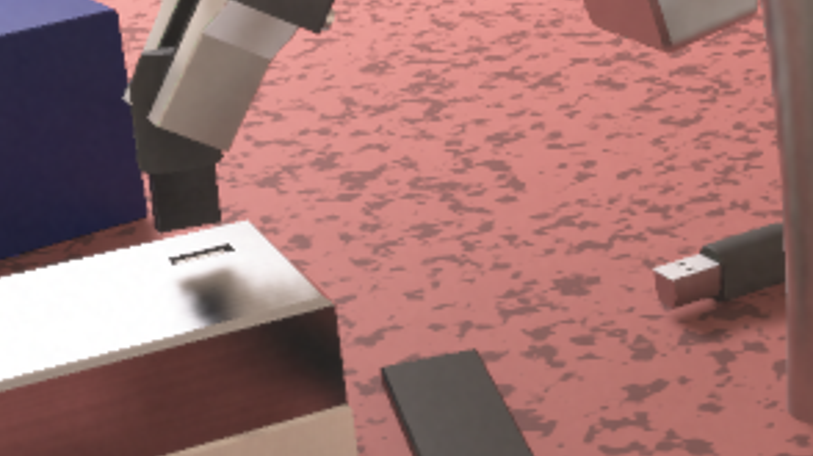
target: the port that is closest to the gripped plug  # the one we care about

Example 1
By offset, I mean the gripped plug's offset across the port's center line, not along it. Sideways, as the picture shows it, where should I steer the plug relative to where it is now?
Further right

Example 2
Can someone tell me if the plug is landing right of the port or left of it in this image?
It's landing left of it.

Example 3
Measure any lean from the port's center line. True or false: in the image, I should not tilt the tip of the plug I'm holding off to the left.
True

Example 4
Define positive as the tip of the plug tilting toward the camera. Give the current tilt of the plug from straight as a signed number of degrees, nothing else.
5.1
